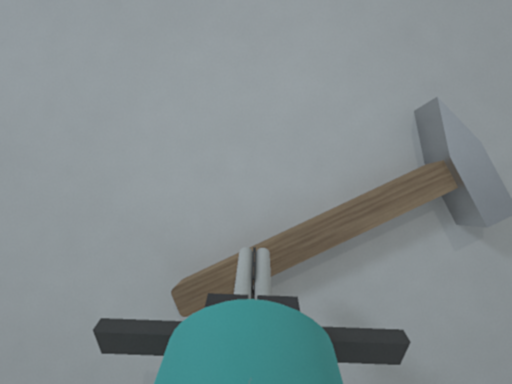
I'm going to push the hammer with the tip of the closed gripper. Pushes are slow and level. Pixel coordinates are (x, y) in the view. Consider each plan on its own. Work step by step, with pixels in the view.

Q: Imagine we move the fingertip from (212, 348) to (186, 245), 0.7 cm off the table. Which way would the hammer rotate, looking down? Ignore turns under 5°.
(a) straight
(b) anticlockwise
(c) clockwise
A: Center of mass: (441, 180)
Looking along the push, its line passes 20.1 cm left of the center of mass.
Pushing on the left turns it clockwise.
Answer: c

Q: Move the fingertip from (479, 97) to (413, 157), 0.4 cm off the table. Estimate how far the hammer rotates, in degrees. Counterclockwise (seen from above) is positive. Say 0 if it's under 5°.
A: Center of mass: (441, 180)
Looking along the push, its line passes 2.5 cm right of the center of mass.
Pushing on the right turns it counterclockwise.
Answer: 44
